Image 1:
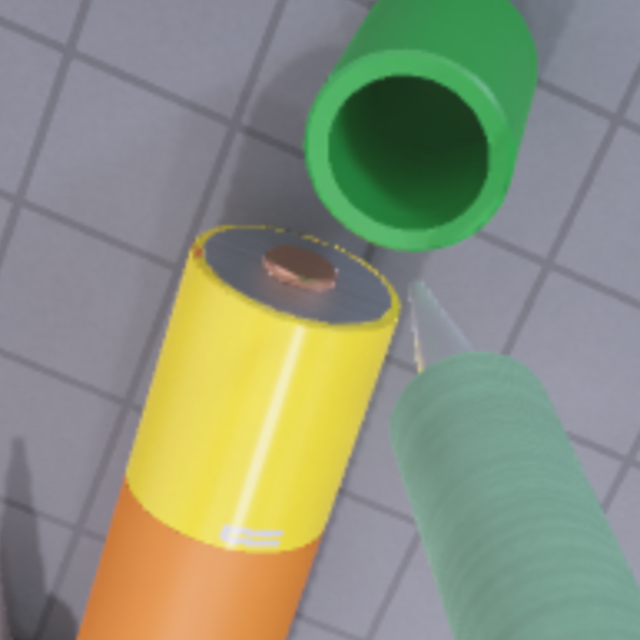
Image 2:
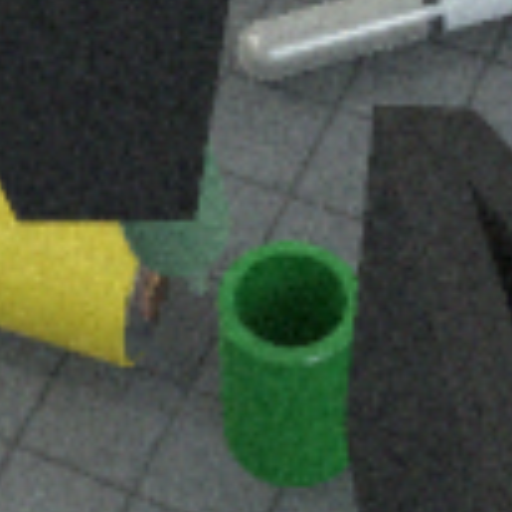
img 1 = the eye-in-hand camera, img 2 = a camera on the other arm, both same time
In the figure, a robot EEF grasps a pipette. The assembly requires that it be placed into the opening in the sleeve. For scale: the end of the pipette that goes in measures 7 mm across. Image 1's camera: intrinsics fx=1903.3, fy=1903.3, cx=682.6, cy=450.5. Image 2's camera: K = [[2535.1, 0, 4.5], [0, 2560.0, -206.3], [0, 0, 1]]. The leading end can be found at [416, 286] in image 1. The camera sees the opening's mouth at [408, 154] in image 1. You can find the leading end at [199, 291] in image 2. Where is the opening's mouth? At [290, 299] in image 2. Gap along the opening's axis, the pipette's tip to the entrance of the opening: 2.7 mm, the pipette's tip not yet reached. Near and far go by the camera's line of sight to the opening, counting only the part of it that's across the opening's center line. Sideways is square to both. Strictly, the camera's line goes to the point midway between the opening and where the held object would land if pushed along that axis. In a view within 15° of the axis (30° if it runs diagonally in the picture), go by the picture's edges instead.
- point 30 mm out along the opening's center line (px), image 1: [353, 284]
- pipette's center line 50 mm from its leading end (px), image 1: [546, 615]
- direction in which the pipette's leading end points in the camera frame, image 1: [-0.28, -0.50, 0.82]
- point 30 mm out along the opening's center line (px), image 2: [287, 146]
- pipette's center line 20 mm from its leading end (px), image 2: [181, 236]
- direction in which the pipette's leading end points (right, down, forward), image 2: [0.17, 0.48, 0.86]
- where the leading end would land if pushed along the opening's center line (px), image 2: [200, 303]
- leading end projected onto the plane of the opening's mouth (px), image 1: [420, 275]
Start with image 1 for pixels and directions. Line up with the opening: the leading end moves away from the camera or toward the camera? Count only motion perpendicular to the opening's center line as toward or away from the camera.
toward
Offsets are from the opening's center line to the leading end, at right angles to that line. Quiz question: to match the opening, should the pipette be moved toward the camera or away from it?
Toward it
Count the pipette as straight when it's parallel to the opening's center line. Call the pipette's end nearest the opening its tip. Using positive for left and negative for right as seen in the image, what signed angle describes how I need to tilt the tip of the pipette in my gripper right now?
-17°
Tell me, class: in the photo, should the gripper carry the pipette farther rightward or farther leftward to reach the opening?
It should carry it farther leftward.
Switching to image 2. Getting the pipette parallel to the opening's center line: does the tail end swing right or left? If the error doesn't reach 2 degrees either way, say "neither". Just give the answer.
right
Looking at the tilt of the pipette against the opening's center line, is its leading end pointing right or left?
right
